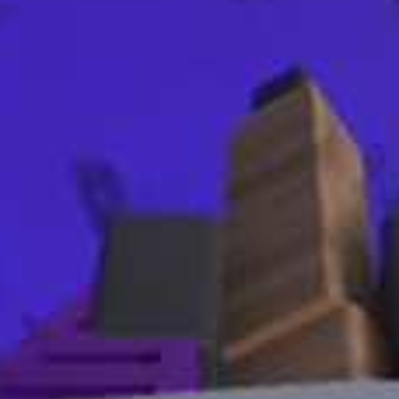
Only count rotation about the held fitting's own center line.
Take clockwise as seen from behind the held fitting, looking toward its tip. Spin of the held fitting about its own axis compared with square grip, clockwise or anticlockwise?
anticlockwise
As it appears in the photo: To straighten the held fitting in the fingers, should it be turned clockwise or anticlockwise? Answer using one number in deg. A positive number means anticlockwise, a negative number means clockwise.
-32
